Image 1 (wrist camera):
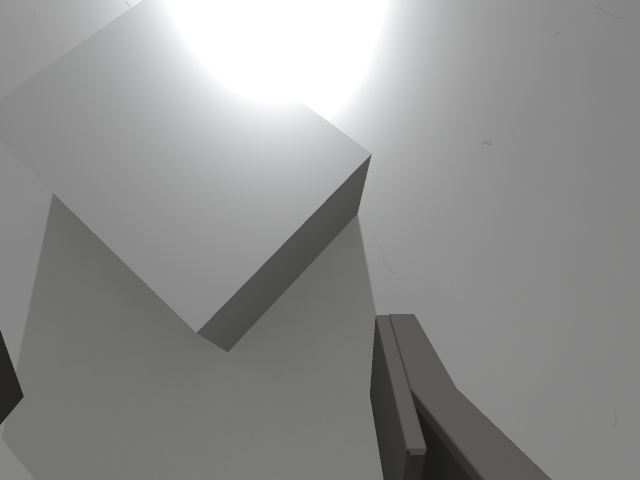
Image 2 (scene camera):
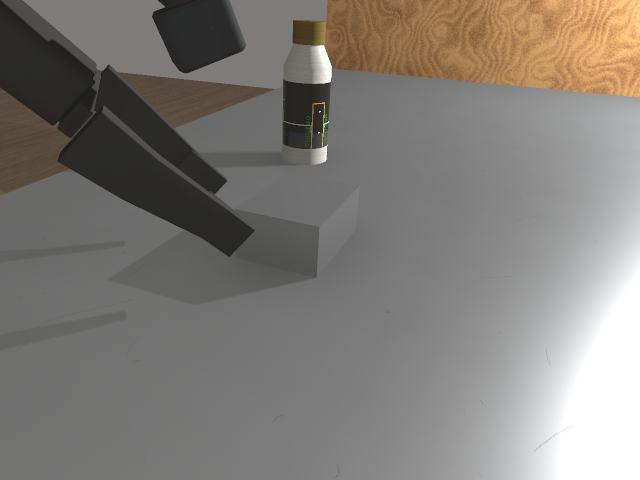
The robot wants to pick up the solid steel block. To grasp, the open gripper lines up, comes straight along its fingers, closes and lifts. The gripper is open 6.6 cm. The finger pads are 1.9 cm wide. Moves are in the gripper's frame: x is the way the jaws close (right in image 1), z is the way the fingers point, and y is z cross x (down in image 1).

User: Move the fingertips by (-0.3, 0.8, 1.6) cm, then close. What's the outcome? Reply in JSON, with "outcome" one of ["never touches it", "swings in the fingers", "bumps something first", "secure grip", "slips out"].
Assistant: {"outcome": "slips out"}

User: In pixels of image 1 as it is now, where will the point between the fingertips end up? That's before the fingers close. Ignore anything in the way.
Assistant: (203, 337)

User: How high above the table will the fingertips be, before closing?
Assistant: 1.2 cm

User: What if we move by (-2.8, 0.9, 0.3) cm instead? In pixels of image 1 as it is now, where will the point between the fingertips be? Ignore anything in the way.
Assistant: (60, 382)
